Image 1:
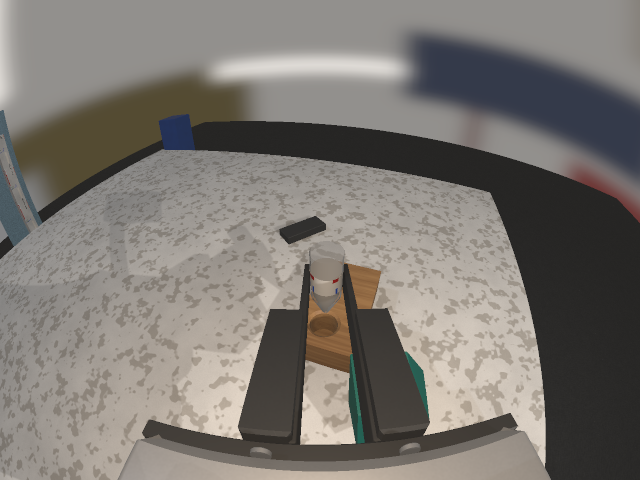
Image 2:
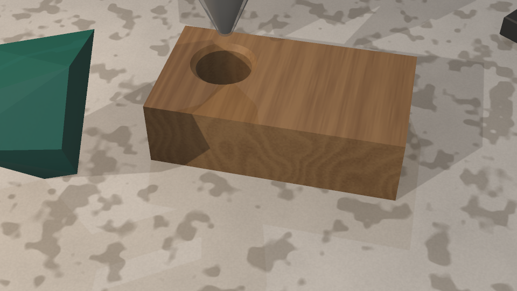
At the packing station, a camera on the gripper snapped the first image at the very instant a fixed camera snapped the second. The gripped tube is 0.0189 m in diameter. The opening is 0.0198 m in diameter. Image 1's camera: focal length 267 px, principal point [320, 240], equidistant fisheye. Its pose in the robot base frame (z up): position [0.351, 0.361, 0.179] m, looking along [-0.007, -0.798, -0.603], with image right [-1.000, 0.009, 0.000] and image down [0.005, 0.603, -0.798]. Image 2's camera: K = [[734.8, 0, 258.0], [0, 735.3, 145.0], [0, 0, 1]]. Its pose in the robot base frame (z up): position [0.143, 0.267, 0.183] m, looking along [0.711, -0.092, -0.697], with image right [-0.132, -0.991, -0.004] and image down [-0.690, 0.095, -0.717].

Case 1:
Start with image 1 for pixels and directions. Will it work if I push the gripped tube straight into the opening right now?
Not yet. Shift the gripped tube 1.0 mm to the left and 1.0 mm toward the viewer. Then push it straight in.
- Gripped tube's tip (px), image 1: [325, 310]
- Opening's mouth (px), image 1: [323, 323]
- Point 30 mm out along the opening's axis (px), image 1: [324, 294]
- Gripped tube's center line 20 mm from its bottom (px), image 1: [326, 289]
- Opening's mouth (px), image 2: [223, 63]
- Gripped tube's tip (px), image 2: [225, 32]
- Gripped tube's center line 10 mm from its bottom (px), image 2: [224, 7]
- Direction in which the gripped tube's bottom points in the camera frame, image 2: [0.00, 0.72, 0.70]
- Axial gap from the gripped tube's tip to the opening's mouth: 13.6 mm
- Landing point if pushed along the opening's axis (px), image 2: [226, 64]
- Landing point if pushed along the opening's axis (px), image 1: [325, 321]

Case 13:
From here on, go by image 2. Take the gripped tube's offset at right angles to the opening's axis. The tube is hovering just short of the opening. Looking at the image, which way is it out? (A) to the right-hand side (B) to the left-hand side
A

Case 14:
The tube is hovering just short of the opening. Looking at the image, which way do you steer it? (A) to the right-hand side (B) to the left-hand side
B
